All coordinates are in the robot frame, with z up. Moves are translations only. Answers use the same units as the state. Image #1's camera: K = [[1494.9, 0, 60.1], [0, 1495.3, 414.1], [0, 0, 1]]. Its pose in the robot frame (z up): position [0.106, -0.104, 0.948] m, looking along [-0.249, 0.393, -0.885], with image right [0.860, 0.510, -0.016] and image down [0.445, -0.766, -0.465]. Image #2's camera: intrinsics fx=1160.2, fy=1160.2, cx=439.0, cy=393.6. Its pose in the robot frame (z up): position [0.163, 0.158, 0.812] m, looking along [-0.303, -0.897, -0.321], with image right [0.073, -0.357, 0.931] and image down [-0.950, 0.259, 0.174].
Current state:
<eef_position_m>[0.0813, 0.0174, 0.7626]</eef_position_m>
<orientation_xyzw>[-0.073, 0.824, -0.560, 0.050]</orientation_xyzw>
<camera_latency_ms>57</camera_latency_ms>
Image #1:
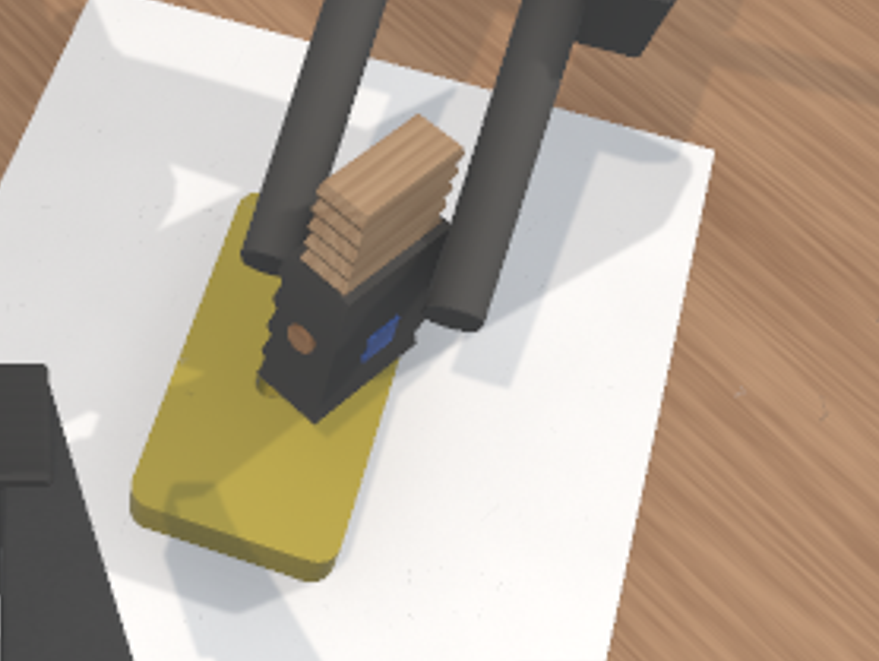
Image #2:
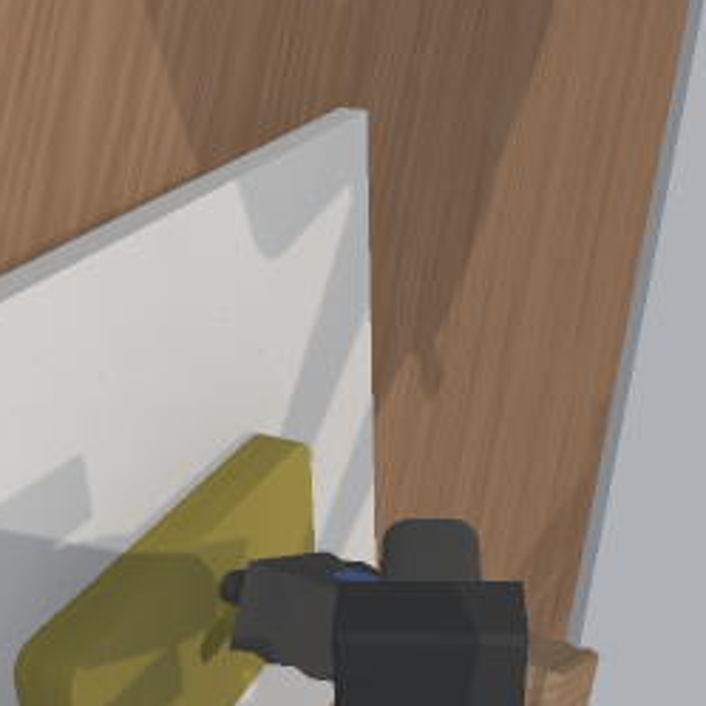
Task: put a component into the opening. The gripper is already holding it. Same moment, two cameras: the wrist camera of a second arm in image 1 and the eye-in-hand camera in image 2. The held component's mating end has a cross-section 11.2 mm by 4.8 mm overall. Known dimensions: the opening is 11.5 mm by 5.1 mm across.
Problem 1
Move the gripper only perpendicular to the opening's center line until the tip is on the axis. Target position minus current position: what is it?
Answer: [-0.0093, 0.0001, 0.0000]
